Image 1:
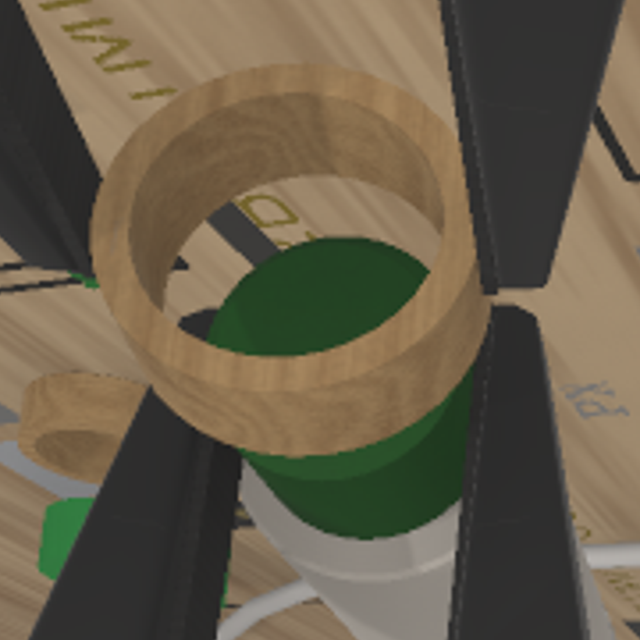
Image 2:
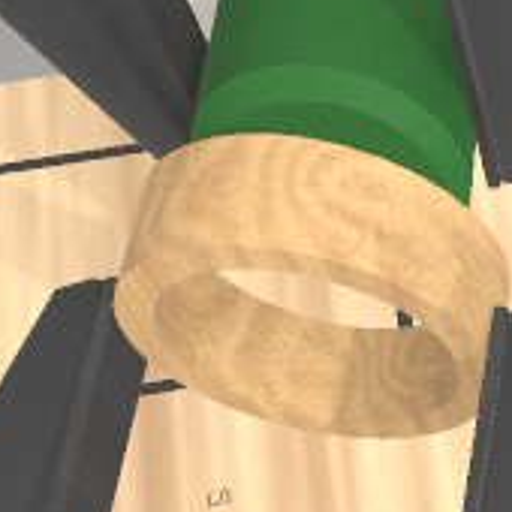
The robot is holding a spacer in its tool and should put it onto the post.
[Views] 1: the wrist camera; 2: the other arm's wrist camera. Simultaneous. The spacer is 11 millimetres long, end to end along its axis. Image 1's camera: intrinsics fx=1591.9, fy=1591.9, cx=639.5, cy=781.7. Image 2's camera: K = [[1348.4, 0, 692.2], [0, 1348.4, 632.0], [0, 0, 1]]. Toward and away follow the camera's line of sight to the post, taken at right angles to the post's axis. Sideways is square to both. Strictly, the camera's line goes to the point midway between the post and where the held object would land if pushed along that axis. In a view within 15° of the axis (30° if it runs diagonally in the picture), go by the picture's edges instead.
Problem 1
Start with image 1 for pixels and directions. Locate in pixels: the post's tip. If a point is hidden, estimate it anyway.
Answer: (325, 346)

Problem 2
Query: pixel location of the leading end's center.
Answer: (311, 297)

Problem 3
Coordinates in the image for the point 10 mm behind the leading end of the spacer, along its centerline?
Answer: (288, 225)

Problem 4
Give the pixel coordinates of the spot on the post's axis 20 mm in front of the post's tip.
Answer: (255, 228)

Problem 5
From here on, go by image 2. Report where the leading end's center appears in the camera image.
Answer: (331, 251)

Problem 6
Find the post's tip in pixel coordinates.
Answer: (331, 190)

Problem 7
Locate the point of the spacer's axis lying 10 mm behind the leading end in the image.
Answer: (311, 348)

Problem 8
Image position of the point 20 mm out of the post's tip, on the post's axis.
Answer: (304, 373)

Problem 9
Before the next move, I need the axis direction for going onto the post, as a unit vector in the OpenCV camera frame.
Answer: [0.00, -0.91, 0.42]

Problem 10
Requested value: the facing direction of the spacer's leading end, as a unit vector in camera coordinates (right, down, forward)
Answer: [0.09, -0.95, 0.31]

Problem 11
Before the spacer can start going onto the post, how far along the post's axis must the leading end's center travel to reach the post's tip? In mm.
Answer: 5 mm

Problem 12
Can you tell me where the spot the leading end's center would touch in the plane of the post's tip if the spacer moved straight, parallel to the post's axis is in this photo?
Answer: (337, 207)

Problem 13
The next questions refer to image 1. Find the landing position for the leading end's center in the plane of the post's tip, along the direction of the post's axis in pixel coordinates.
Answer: (327, 325)

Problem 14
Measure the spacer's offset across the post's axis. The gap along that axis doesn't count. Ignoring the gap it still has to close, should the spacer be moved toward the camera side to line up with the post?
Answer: Yes

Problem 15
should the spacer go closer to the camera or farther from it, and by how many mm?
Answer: closer to the camera, 2 mm

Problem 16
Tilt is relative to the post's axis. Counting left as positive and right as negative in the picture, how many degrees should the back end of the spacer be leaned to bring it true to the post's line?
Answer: 8°

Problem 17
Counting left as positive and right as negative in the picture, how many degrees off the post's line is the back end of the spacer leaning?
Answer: -8°

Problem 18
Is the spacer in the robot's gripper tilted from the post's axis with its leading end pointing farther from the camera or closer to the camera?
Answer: Closer

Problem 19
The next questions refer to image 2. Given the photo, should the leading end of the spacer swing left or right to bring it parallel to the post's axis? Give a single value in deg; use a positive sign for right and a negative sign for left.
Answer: -3
